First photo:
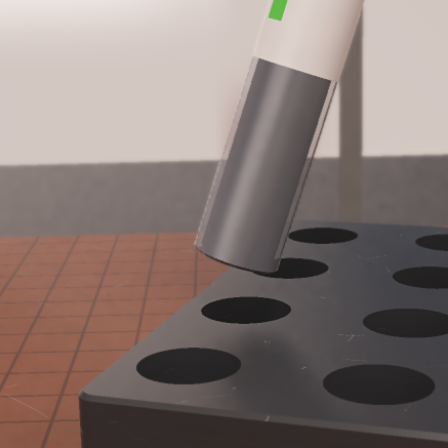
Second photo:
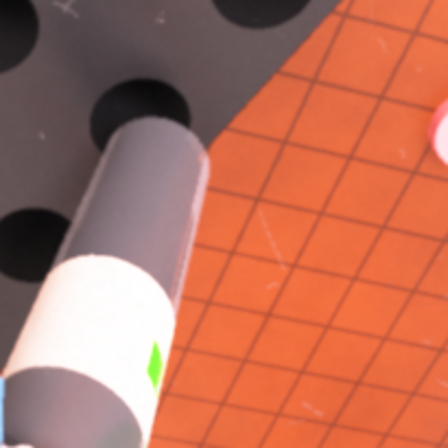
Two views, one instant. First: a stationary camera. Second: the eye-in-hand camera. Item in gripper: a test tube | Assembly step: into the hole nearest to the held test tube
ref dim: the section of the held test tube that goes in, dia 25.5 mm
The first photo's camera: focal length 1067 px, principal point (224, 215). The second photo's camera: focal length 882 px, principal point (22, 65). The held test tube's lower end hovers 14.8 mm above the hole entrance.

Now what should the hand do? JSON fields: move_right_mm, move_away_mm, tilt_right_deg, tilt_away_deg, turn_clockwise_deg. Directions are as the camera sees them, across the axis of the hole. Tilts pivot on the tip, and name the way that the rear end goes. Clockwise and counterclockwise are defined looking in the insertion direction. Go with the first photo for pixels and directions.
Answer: {"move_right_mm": 2.9, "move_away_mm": -1.6, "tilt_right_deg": -18, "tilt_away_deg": -3, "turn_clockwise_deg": 0}
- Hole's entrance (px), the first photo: (246, 309)
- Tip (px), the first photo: (235, 259)
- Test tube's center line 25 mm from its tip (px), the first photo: (260, 178)
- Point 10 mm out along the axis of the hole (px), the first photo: (245, 276)
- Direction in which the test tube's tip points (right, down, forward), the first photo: [-0.29, 0.94, 0.16]
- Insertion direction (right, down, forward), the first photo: [0.02, 0.98, 0.21]
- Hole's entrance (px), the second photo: (140, 122)
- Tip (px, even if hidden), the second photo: (157, 162)
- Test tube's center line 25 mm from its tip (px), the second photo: (138, 218)
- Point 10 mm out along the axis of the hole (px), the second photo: (145, 143)
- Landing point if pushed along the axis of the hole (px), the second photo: (148, 130)
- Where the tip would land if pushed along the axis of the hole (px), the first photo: (236, 308)
